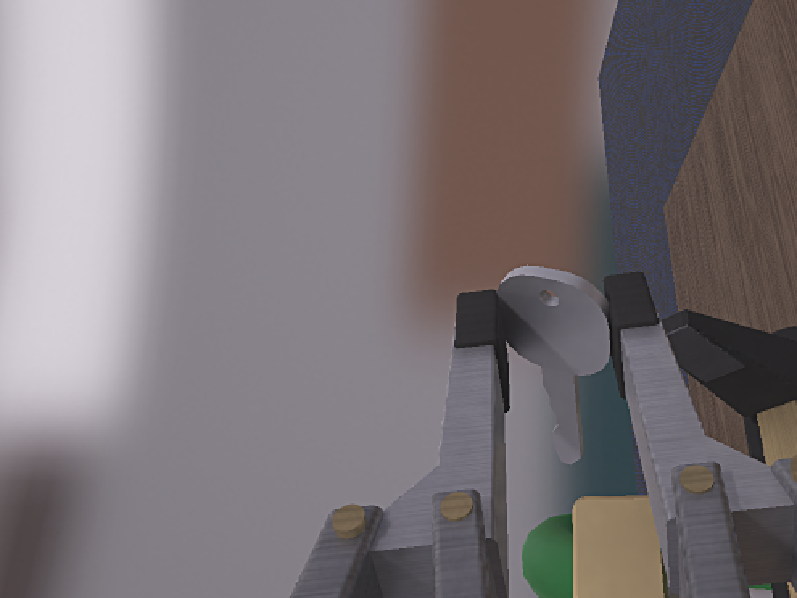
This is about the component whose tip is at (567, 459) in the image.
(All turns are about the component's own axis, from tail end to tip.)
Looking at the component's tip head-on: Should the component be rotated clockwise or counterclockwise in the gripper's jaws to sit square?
Clockwise
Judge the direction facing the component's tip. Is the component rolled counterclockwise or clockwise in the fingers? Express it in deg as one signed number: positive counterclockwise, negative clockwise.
+27
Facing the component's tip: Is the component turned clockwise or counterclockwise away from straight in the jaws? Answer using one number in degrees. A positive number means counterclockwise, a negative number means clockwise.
+27
